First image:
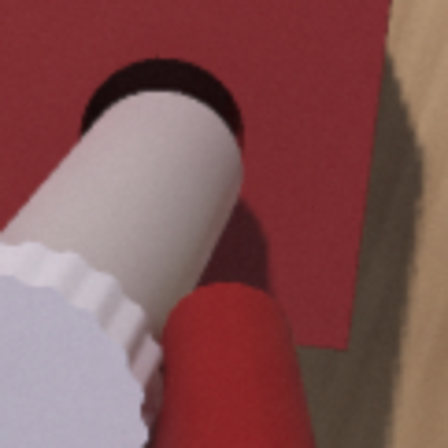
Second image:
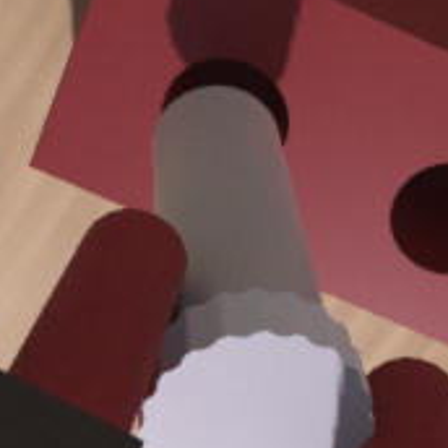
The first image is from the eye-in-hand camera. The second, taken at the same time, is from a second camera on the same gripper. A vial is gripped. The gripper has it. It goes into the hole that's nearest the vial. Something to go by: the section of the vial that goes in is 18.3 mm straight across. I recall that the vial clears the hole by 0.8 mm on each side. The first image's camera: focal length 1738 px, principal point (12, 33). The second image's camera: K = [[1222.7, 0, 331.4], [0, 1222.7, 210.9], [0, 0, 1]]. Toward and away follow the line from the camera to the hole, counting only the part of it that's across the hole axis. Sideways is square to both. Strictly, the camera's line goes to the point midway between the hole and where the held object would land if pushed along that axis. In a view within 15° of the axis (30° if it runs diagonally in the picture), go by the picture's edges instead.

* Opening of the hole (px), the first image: (161, 137)
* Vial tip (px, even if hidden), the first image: (163, 166)
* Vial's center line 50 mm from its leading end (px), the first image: (59, 326)
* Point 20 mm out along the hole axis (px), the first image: (167, 179)
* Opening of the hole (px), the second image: (225, 119)
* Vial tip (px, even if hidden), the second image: (215, 142)
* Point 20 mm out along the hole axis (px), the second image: (203, 173)
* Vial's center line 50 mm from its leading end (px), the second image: (243, 328)
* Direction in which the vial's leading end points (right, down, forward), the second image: [-0.14, -0.46, 0.88]
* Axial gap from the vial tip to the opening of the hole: 10.8 mm
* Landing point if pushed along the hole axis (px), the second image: (227, 115)
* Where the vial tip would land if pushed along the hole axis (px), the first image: (161, 144)
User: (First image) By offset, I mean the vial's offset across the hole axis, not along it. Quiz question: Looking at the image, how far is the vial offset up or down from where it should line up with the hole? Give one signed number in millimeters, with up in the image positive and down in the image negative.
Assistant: -0.8 mm
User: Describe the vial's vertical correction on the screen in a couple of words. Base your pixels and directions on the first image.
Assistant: Move it up
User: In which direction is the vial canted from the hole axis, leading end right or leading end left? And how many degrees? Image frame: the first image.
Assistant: Right, 12.3°
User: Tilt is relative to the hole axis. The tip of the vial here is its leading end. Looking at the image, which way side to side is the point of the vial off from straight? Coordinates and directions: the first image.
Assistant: Right
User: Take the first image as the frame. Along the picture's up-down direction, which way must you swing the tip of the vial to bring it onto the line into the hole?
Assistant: Downward
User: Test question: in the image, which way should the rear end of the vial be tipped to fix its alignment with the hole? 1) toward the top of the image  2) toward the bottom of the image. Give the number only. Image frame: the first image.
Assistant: 1
